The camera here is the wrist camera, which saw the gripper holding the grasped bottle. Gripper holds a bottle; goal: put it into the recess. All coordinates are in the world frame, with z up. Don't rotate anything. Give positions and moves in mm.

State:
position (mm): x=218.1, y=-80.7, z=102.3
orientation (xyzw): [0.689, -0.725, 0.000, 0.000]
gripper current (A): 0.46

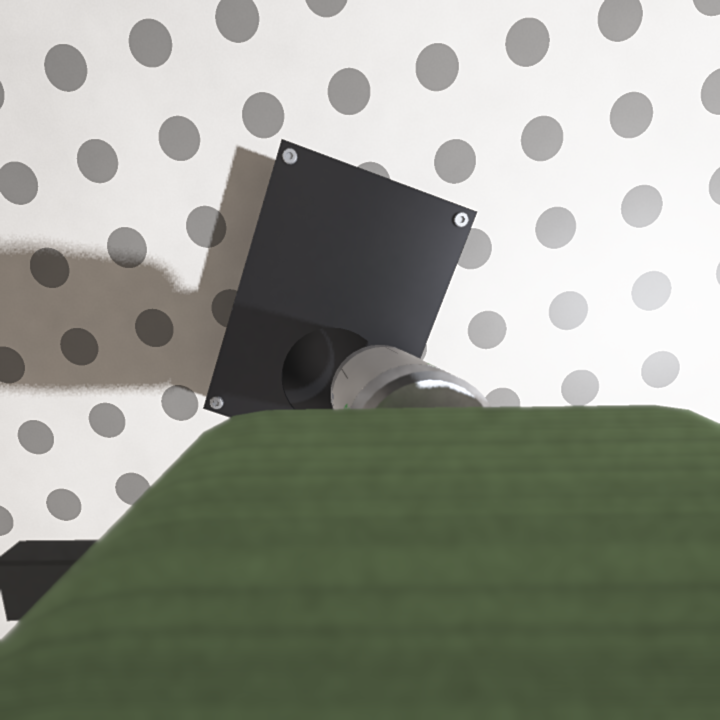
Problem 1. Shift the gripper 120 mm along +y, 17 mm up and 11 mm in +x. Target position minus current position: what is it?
x=11.0, y=120.0, z=17.0
